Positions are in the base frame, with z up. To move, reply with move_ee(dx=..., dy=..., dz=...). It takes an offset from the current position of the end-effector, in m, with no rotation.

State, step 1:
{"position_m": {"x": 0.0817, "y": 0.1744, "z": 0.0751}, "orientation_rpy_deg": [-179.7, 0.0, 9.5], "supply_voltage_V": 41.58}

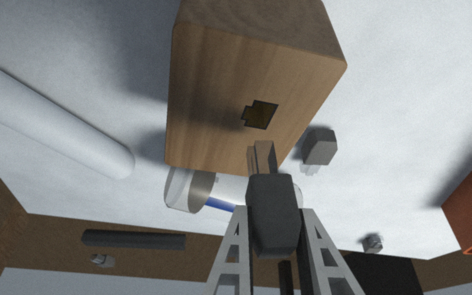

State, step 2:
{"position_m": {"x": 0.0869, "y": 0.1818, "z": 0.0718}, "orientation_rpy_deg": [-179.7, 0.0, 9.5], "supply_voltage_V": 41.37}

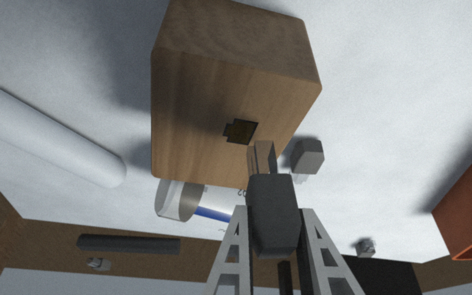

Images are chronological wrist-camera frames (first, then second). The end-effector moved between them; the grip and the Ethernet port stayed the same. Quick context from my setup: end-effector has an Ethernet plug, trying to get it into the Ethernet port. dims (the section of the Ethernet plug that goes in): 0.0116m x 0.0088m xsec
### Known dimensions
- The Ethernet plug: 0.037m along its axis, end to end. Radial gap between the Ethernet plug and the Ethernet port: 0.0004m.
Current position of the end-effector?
{"x": 0.0869, "y": 0.1818, "z": 0.0718}

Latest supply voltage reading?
41.37 V

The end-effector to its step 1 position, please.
move_ee(dx=-0.0052, dy=-0.0074, dz=0.0033)
